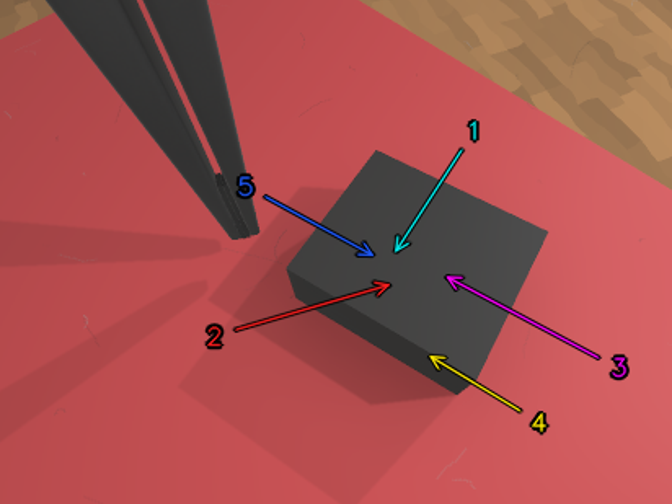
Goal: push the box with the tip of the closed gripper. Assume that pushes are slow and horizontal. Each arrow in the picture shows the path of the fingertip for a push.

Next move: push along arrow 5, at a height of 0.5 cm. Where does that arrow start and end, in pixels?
From (265, 196) to (372, 255)

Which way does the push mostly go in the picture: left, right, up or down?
right

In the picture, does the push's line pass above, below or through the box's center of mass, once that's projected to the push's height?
Through it

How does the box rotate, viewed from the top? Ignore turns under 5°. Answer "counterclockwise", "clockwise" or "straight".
straight
